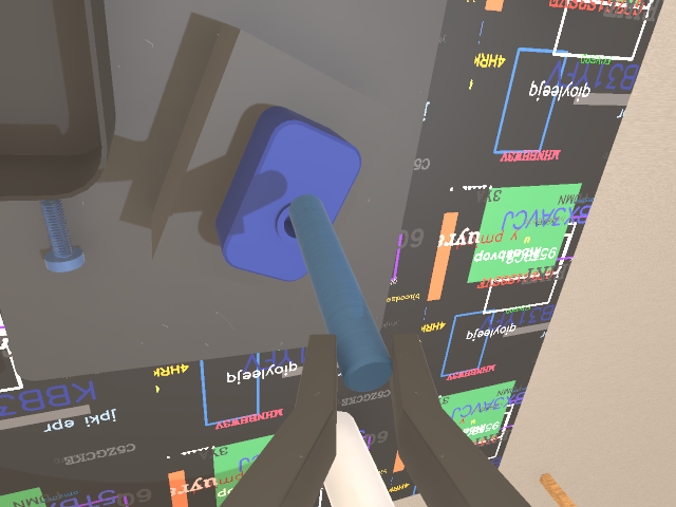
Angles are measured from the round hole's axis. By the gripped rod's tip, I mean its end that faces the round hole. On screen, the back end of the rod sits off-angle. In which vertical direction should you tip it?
Up

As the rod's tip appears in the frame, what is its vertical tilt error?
Tip tilted up

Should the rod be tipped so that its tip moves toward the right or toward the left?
Its tip should move toward the left.

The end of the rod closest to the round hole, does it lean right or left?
It leans right.

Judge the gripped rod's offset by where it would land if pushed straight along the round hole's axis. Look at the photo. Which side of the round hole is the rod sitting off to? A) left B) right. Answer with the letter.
A

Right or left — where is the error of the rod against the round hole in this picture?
Left

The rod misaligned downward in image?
No
